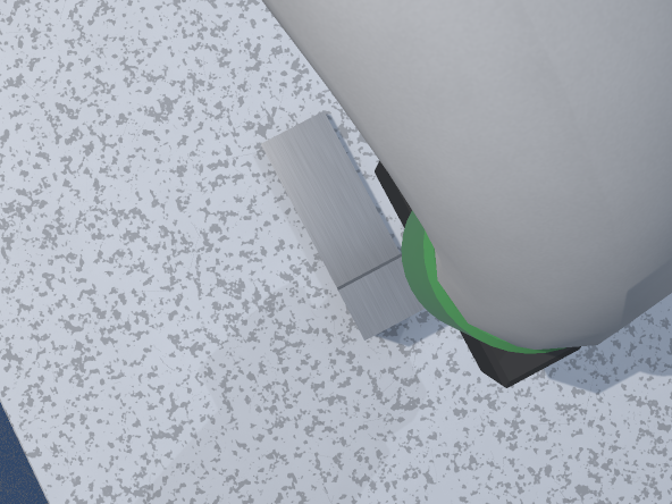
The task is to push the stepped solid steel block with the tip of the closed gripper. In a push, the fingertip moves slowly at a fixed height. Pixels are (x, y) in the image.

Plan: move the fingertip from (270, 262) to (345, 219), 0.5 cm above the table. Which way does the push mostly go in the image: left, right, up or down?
right

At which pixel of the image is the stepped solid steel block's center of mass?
(364, 260)

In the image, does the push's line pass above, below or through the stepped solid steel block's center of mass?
Above it

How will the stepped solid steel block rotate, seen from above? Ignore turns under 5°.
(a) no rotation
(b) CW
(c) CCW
b
